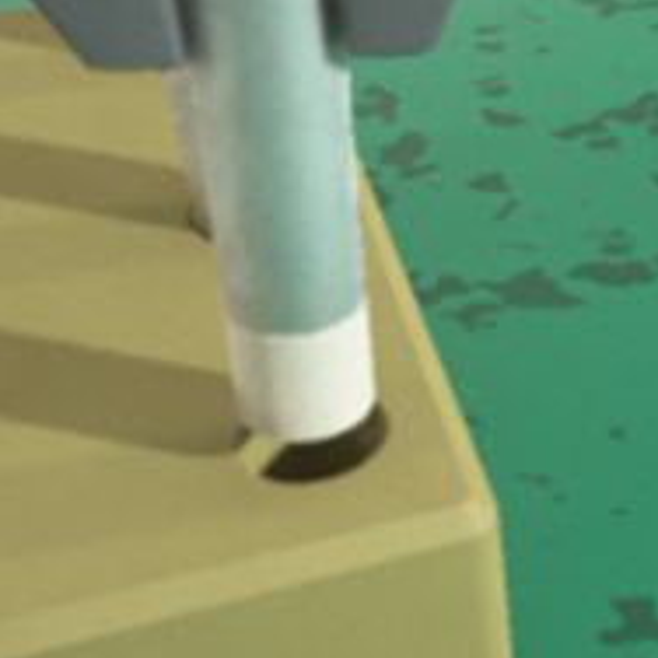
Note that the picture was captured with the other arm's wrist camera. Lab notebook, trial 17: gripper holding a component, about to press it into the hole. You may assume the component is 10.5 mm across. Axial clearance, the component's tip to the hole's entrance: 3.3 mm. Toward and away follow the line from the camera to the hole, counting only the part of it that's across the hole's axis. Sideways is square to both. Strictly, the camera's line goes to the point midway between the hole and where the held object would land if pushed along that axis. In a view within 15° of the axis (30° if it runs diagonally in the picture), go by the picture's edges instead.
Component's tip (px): x=306, y=403
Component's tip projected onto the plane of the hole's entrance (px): x=311, y=433
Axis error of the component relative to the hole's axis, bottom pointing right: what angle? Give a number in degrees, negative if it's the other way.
-3
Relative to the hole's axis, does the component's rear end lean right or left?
Right
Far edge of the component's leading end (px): x=300, y=367
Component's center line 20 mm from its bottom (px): x=283, y=195
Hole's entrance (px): x=312, y=434
